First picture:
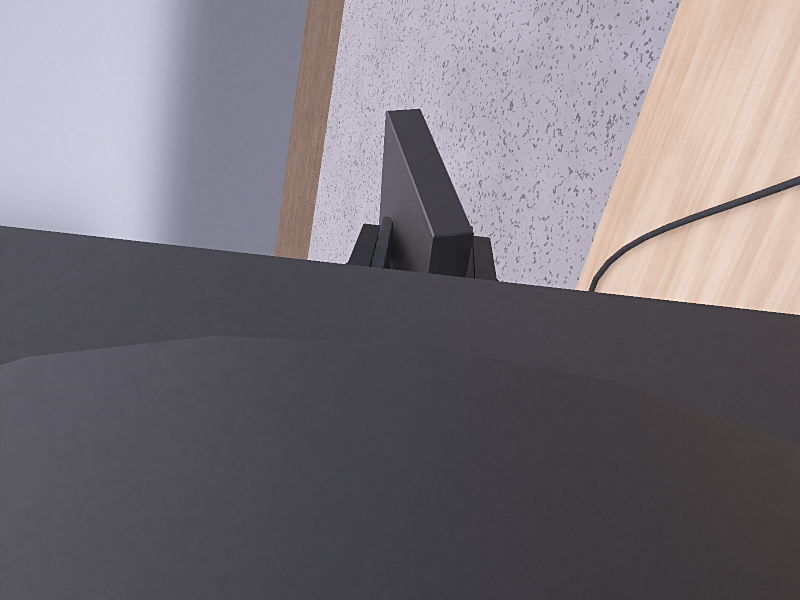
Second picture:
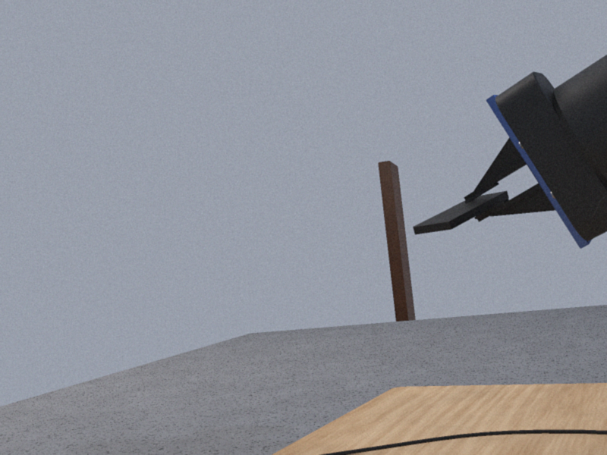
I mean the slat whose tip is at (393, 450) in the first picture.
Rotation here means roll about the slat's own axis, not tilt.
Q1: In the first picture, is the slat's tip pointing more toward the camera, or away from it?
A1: Away

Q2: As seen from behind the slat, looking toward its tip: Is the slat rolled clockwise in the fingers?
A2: No
